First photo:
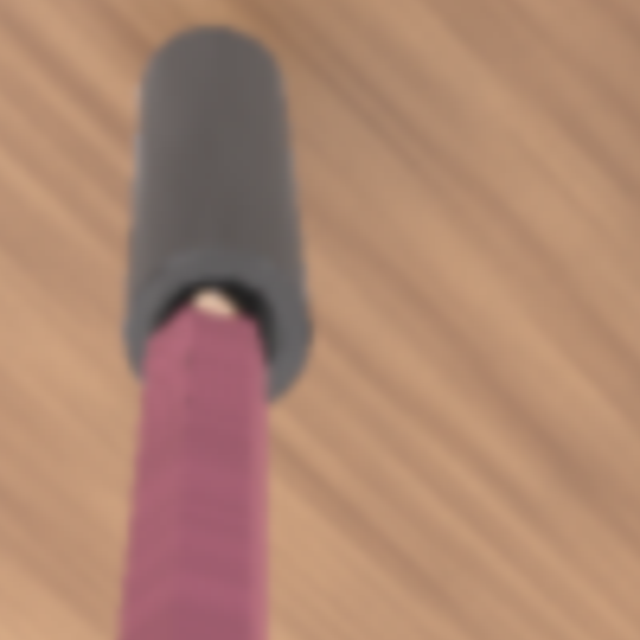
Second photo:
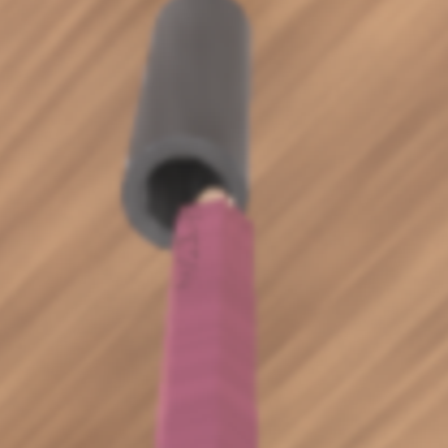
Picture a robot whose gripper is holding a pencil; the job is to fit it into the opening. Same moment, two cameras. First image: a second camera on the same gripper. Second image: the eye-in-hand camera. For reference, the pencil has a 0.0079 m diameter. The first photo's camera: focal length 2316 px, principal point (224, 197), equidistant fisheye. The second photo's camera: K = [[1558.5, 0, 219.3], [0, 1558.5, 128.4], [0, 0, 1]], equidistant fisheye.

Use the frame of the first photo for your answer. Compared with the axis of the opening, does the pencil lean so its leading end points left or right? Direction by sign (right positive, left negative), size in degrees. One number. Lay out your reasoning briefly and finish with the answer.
Leading end at (210, 297)
30 mm back along its center line: (200, 509)
If it were straight, that would be at (213, 515)
The difference has a component of 12.9 px left
At about 18.02 px/mm, that's 12.9 / 18.02 = 0.7 mm
Its rear end leans asin(0.7 / 30) = 1° that way, so its leading end points right
Final answer: 1
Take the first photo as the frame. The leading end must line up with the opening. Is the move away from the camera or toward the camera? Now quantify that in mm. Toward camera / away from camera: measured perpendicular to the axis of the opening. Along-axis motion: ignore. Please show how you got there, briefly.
The first photo: leading end at (210, 297), opening at (217, 337)
The second photo: leading end at (214, 191), opening at (184, 197)
Let g be the gap along the axis, d the offset away from the first photo's camera, and s the offset to the right in the first photo
s ≈ -0.5 mm
In the first photo it looks -2.8 mm out along the axis: 0.42 g + 0.91 d = -2.8
In the second photo it looks 3.0 mm across the axis (right is positive): -0.98 d + 0.19 s = 3.0
Solving: g = 0.2 mm, d = -3.2 mm
Final answer: 3.2 mm away
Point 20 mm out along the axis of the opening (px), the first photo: (221, 478)
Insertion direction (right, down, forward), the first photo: [-0.01, -0.37, 0.93]
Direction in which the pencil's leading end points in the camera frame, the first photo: [0.01, -0.35, 0.94]
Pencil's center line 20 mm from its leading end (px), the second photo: (211, 280)
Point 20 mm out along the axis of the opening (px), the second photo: (174, 291)
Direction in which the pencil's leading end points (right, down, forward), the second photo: [0.01, -0.35, 0.94]
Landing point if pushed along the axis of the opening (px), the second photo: (215, 191)
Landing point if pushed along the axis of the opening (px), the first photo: (210, 296)
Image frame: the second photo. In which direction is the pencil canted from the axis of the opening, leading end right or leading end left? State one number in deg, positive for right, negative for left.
-1
